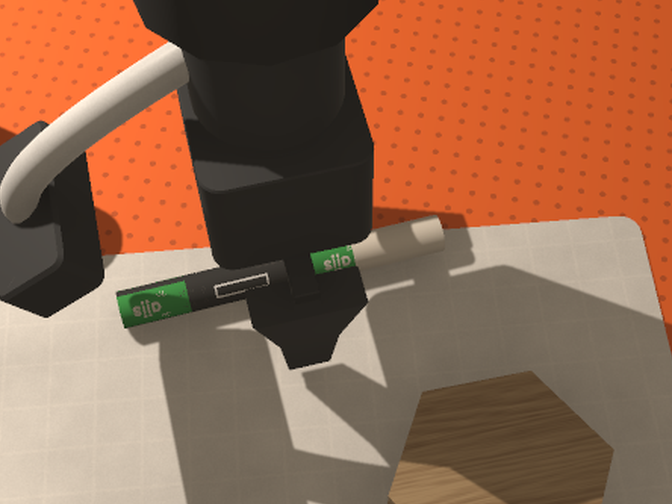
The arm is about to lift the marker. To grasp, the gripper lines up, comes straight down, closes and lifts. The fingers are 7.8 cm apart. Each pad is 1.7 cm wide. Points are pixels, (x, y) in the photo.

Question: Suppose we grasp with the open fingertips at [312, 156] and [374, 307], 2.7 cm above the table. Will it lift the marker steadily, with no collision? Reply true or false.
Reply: false
